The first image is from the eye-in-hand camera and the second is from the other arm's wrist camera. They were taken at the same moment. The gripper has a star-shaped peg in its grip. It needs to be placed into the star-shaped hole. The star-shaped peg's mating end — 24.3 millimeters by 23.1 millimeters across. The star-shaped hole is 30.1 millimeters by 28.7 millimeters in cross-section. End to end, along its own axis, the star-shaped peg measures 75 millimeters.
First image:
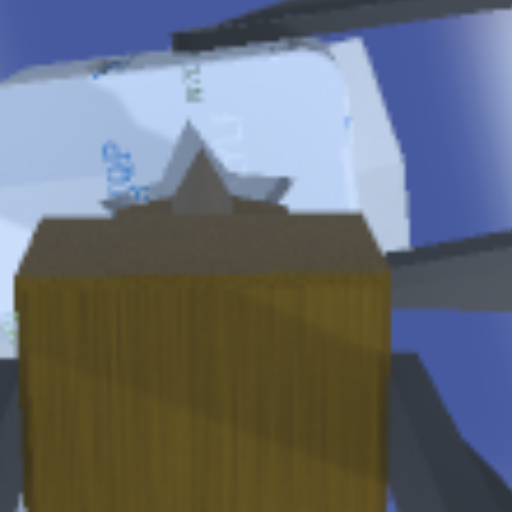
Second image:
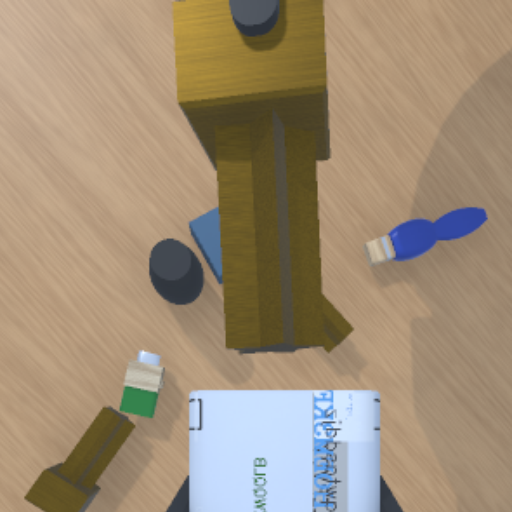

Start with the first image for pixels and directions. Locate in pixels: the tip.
(202, 234)

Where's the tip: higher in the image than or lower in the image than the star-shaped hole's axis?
higher

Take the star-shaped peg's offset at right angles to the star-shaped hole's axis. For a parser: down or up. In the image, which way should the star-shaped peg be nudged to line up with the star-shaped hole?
down

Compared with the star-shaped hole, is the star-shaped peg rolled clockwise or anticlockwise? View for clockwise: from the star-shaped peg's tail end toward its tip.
clockwise

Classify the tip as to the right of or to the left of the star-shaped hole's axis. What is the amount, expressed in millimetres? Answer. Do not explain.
0.8 mm right

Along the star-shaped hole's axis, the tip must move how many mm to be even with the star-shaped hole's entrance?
11.8 mm

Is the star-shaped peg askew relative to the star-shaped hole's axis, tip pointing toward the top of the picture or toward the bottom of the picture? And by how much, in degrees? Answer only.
2° up

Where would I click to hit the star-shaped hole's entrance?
(201, 222)

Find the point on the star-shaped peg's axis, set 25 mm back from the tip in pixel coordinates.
(203, 286)

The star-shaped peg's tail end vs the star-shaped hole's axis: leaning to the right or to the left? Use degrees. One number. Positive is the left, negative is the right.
-3

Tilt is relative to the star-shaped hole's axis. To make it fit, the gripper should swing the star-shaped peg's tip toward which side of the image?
Right

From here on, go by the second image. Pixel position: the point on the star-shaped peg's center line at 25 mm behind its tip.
(268, 247)

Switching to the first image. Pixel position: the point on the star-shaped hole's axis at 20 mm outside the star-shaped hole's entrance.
(193, 252)

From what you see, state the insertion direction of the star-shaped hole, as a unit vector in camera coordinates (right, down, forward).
[0.03, -0.18, 0.98]

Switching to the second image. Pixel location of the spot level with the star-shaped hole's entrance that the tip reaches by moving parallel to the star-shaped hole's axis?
(273, 396)

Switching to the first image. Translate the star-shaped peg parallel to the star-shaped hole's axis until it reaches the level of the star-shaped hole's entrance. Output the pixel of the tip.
(206, 217)

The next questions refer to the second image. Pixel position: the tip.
(273, 349)

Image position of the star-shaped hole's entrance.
(271, 396)
